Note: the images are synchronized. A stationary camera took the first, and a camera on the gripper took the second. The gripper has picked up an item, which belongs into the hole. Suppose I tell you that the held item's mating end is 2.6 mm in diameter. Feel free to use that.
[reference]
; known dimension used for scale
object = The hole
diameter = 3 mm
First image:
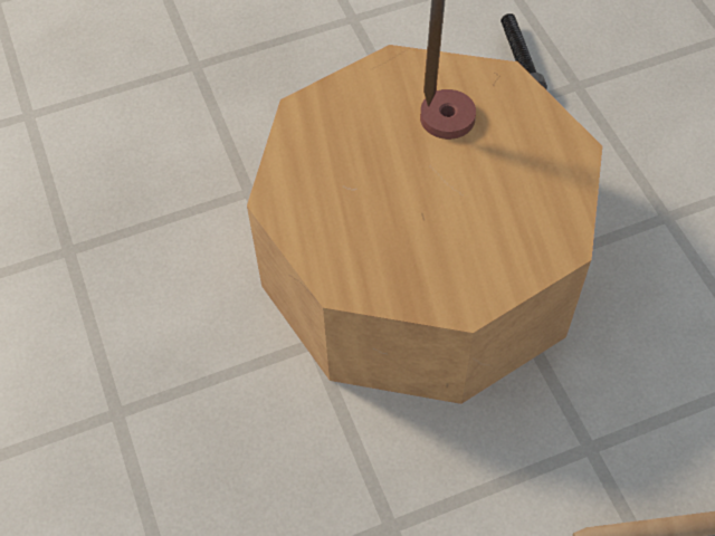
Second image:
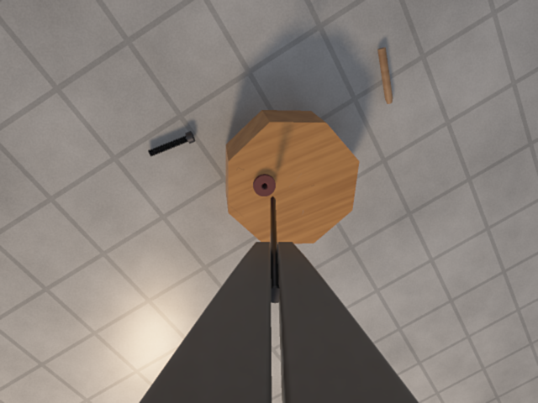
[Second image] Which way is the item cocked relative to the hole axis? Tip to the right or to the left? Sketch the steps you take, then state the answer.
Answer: Tip at [272, 196]
50 mm back along its center line: [273, 246]
If it were straight, that would be at [292, 247]
The difference has a component of 17.4 px to the left
At about 2.66 px/mm, that's 17.4 / 2.66 = 6.5 mm
Its tail end leans asin(6.5 / 50) = 7° that way, so its tip points to the right
=> right
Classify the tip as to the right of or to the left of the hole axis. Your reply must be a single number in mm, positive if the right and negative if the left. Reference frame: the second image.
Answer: 1.9
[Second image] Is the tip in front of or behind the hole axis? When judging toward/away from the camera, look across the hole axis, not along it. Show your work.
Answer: The second image: tip at [272, 196], hole at [264, 186]
The first image: tip at [428, 106], hole at [448, 110]
Let g be the gap along the axis, d the offset away from the second image's camera, and s the offset to the right in the second image
s ≈ 1.9 mm
In the second image it looks 6.1 mm out along the axis: 0.39 g + 0.92 d - 0.01 s = 6.1
In the first image it looks 0.5 mm out along the axis: 0.65 g - 0.22 d - 0.73 s = 0.5
Solving: g = 4.5 mm, d = 4.7 mm
=> behind
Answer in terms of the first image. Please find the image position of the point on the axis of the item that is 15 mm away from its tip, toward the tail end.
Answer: [434, 44]
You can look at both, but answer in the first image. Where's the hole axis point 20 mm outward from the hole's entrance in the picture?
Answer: [454, 39]
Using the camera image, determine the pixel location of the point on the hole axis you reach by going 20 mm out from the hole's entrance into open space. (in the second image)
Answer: [270, 202]
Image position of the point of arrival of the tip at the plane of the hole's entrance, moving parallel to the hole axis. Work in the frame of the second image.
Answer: [271, 192]
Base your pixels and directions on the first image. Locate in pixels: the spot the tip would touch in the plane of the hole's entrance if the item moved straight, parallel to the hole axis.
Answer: [427, 120]
